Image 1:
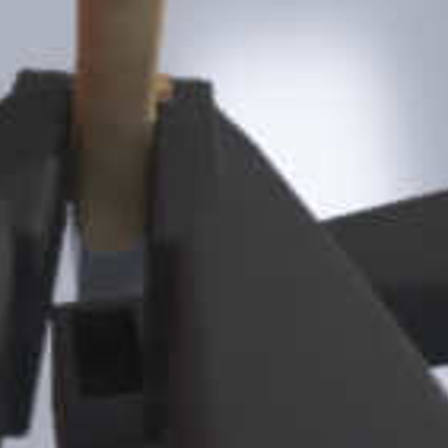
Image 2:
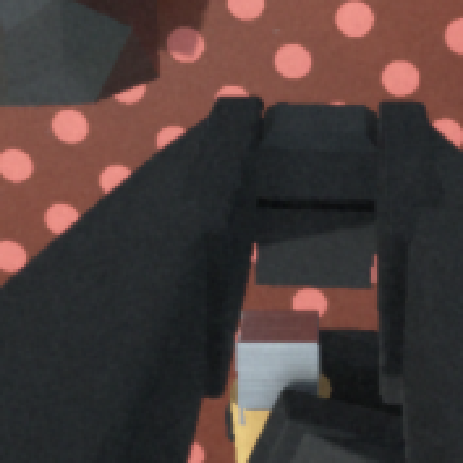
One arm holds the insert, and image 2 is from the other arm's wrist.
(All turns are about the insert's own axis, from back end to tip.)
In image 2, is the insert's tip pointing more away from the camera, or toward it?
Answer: Toward

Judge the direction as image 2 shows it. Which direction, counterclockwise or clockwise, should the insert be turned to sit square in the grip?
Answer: Counterclockwise

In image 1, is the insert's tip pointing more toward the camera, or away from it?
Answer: Away
